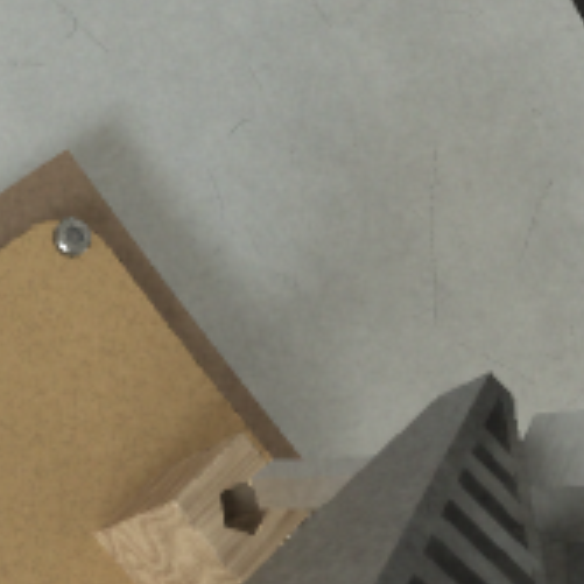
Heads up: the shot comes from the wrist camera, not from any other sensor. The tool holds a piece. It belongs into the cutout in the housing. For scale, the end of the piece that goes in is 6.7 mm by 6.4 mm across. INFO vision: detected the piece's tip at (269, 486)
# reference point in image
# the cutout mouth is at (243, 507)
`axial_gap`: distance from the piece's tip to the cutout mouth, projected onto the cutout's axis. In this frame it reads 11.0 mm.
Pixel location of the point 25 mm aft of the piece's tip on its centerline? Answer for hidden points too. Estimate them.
(397, 483)
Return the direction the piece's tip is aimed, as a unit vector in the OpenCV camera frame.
[-0.79, 0.12, 0.61]
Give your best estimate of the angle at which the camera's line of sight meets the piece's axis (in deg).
37
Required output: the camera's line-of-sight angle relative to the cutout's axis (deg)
31
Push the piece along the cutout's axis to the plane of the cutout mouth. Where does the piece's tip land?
(231, 501)
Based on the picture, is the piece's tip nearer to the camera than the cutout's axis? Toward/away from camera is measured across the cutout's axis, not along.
yes
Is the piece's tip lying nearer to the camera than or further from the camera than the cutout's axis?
nearer
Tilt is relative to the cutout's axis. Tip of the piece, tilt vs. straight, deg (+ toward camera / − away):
4°
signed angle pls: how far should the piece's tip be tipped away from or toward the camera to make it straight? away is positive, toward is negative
+4°
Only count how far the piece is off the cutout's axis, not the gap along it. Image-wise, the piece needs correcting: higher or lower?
Lower
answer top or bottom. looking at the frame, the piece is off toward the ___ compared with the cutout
top
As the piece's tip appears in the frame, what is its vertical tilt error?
Tip tilted up
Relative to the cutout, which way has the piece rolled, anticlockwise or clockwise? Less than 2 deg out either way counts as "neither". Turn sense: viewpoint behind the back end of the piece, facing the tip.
anticlockwise
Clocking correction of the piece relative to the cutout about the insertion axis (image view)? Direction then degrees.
CW 16 deg
